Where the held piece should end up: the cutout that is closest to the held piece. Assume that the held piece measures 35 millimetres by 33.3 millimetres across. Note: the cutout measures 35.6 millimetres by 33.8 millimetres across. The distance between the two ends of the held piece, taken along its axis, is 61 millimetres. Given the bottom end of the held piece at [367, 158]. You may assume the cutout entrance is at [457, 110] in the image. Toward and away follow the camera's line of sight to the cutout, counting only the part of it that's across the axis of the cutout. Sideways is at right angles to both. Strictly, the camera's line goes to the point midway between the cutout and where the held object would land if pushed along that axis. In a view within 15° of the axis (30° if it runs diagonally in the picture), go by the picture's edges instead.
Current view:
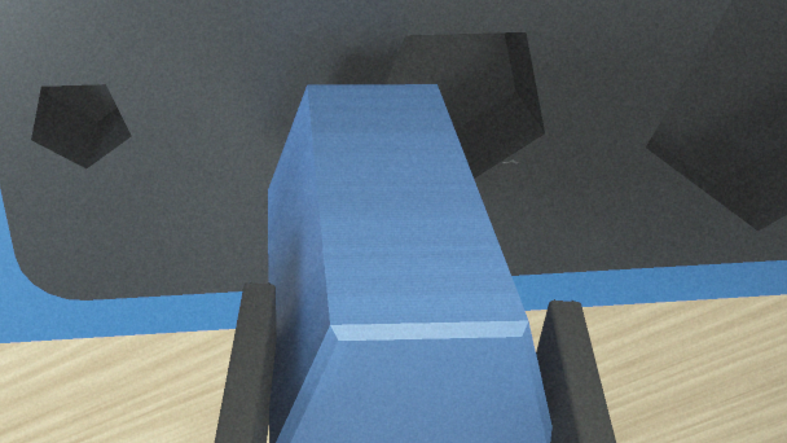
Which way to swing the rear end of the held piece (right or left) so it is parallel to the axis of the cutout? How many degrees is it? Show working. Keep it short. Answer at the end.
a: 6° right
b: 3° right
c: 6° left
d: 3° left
Tip at [367, 158]
50 mm back along its center line: [407, 360]
If it were straight, that would be at [426, 355]
The difference has a component of 20.2 px left
At about 7.86 px/mm, that's 20.2 / 7.86 = 2.6 mm
Its rear end leans asin(2.6 / 50) = 3° that way, so its tip points right
So: b

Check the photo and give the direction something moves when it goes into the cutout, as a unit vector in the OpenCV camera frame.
[-0.11, -0.52, 0.84]

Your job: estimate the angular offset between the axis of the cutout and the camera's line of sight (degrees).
31

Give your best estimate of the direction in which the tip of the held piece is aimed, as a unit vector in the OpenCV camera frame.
[-0.06, -0.54, 0.84]

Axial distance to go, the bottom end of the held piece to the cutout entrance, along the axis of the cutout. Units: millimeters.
10.9 mm

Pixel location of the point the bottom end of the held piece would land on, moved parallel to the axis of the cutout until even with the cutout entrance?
[358, 129]

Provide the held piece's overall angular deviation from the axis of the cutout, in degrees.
3
